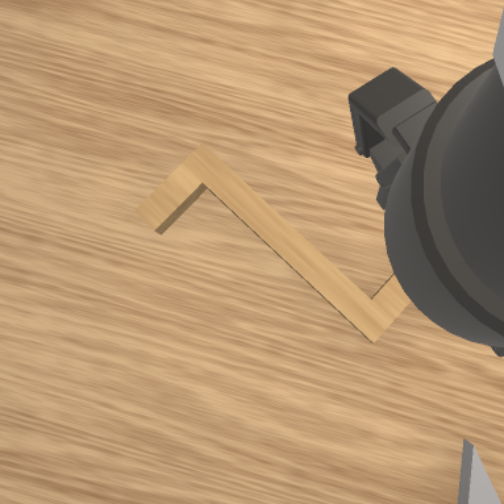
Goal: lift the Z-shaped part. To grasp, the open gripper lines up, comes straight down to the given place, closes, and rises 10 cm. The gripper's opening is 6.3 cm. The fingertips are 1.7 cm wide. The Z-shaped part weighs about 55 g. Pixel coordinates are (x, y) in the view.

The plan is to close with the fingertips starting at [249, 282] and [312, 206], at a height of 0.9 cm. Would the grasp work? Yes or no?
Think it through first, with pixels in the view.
Way in: clear.
The fingers overlap it by 1.1 cm from their tips.
Width at the pads: 1.9 cm
Once gripped, the pads press on it head-on.
Weight: about 55 g
Center of mass: [286, 242], 0.2 cm horizontally from the middle of where it's gripped
The pads can hold that.
Answer: Yes
